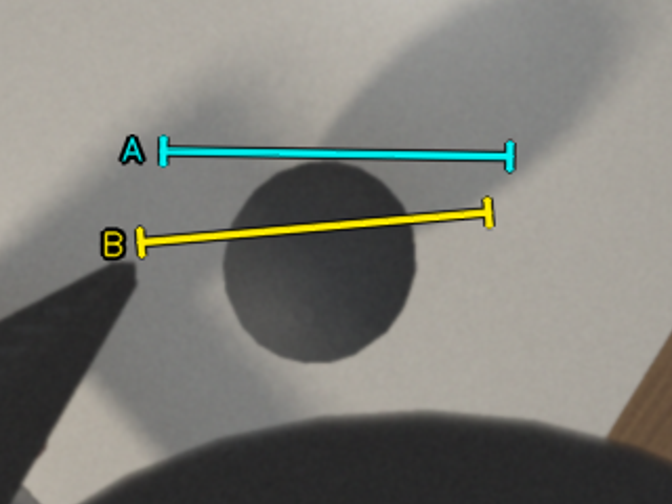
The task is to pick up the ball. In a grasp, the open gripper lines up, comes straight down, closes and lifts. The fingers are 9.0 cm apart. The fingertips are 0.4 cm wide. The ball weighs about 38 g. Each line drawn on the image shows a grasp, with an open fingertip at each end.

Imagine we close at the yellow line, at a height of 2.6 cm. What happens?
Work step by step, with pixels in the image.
Open fingertips: [140, 242] and [488, 212]
Way in: clear.
The fingers overlap it by 2.2 cm from their tips.
Width at the pads: 4.6 cm
Once gripped, the pads press on it about 20° from head-on.
Weight: about 38 g
Center of mass: [321, 257], 0.9 cm horizontally from the middle of where it's gripped
The pads can hold that.
Answer: It's held firmly, and lifts cleanly.
